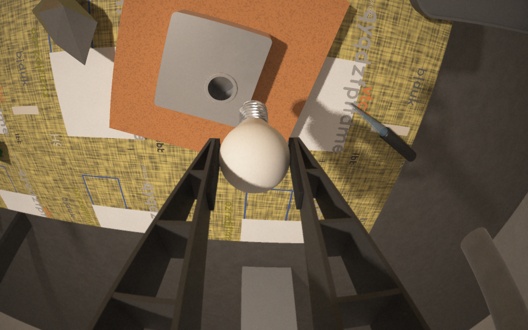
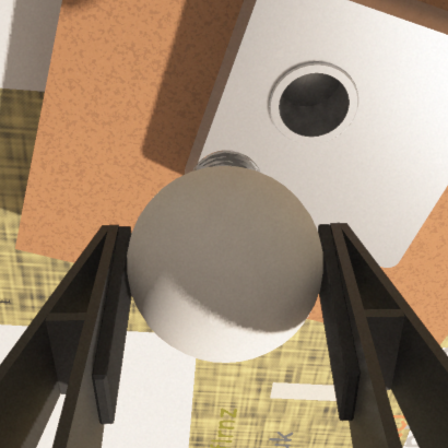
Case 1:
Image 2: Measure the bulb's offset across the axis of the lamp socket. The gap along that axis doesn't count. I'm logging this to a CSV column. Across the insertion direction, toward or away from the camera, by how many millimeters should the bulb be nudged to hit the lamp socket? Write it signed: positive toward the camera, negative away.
-3
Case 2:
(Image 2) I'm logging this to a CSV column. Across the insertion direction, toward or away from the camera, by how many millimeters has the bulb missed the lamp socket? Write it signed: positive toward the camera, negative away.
3
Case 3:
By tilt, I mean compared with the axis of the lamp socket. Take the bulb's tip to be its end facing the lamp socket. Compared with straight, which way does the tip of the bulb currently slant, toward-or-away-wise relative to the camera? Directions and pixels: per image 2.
Away from the camera
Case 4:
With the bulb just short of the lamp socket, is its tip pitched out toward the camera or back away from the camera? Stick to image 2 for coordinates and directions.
Back away from the camera
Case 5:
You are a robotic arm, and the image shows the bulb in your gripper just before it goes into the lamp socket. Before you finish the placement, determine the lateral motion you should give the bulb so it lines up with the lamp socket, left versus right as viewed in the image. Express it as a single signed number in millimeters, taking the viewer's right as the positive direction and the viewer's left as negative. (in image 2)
+23 mm
